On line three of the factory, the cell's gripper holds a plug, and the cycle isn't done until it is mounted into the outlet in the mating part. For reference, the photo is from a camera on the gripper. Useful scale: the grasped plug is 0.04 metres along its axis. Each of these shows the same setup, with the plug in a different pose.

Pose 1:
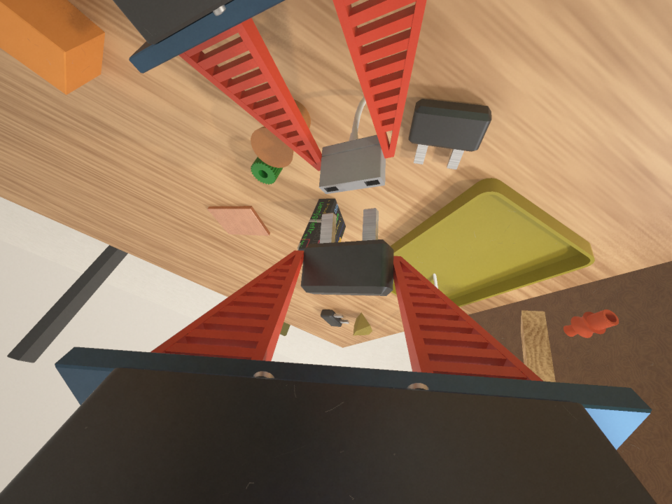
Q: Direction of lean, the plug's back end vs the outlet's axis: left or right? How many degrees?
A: 0 degrees
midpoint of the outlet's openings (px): [351, 186]
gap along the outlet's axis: 13.9 mm

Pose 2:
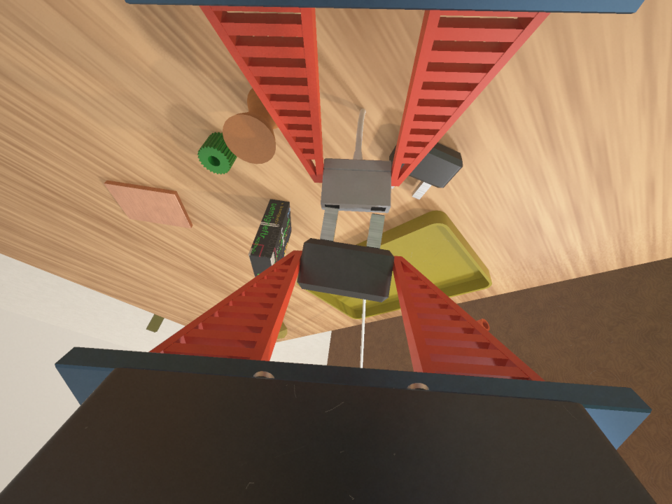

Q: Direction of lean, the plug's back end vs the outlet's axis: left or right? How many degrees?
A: 6 degrees left
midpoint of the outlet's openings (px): [355, 208]
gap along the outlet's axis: 1.8 mm

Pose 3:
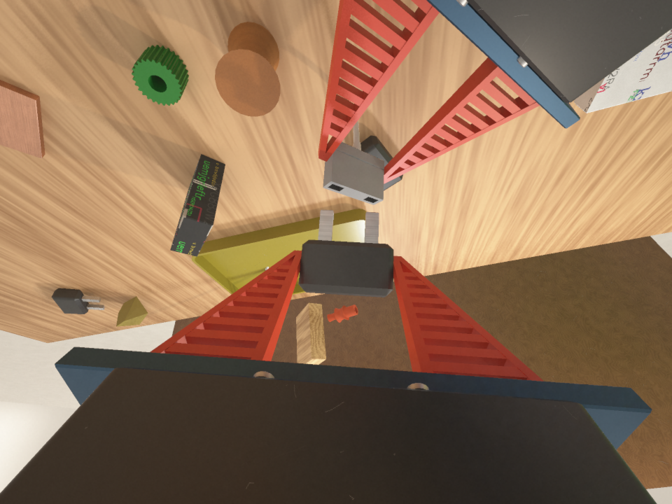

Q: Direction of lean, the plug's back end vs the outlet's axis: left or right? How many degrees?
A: 0 degrees
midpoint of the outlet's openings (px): [354, 194]
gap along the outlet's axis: 11.7 mm

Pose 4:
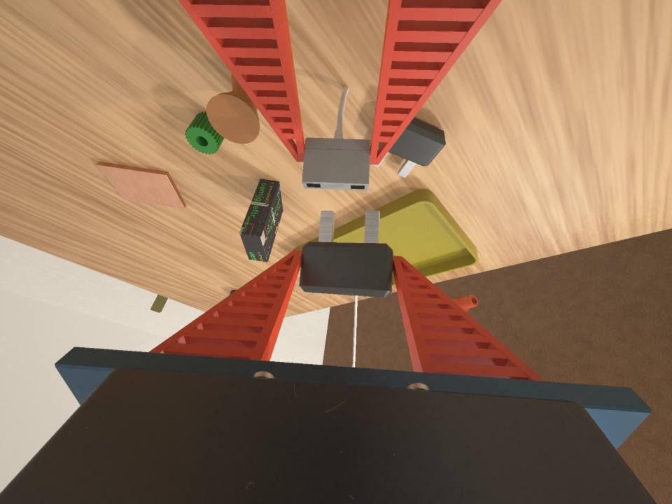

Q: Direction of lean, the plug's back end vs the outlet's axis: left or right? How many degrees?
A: 1 degree left
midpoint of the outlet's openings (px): [335, 186]
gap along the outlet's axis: 13.1 mm
